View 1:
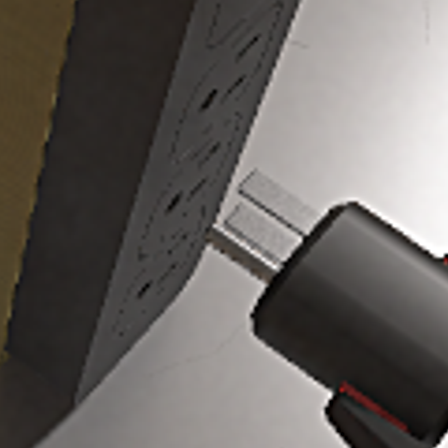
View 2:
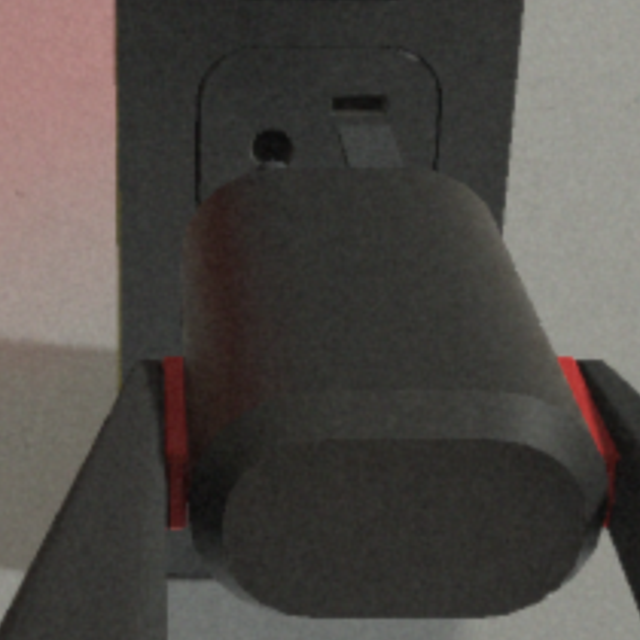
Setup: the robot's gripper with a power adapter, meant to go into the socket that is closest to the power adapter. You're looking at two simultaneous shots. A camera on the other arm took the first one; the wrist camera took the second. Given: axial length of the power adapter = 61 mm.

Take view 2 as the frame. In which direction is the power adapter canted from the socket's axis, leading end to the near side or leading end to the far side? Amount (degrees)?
0°
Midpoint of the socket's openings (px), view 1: (189, 187)
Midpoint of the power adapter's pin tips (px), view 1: (224, 212)
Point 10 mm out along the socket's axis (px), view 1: (228, 214)
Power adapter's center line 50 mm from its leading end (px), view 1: (431, 357)
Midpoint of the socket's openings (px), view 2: (317, 149)
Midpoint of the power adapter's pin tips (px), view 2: (319, 175)
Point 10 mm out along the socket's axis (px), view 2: (326, 186)
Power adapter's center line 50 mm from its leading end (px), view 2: (383, 445)
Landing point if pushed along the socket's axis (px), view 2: (311, 141)
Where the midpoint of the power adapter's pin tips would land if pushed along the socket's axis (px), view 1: (188, 186)
